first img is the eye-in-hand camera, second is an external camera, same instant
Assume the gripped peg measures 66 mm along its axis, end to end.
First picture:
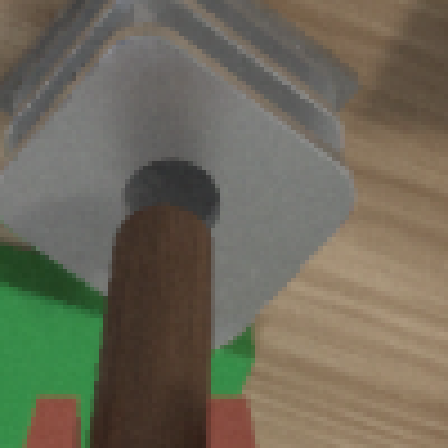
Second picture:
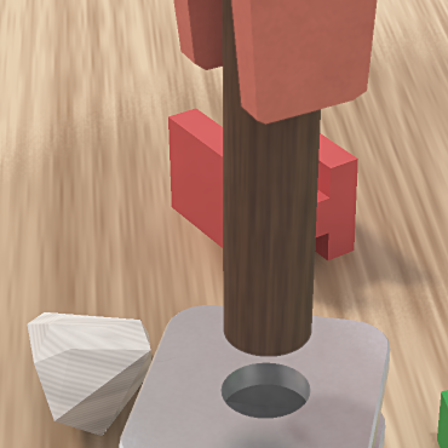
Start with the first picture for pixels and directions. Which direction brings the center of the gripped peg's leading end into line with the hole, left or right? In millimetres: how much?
0.8 mm right

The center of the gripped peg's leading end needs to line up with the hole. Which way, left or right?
right

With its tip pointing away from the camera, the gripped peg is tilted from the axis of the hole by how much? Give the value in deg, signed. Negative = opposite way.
0.1

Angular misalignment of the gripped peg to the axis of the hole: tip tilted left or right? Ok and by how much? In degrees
1.7° right

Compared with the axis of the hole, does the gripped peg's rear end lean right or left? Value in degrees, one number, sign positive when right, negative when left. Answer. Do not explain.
-1.7
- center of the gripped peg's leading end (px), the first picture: (163, 248)
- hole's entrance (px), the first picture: (171, 203)
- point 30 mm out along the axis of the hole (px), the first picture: (169, 341)
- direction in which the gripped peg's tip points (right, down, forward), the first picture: [0.03, -0.34, 0.94]
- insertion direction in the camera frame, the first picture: [0.00, -0.34, 0.94]
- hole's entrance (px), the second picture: (265, 389)
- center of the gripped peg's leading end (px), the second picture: (267, 329)
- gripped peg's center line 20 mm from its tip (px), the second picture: (270, 205)
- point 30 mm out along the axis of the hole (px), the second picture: (266, 207)
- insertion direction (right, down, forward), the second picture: [-0.05, 0.82, 0.57]
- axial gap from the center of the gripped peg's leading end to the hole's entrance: 11.2 mm
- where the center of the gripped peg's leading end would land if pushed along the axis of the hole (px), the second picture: (267, 393)
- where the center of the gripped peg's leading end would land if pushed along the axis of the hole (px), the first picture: (164, 202)
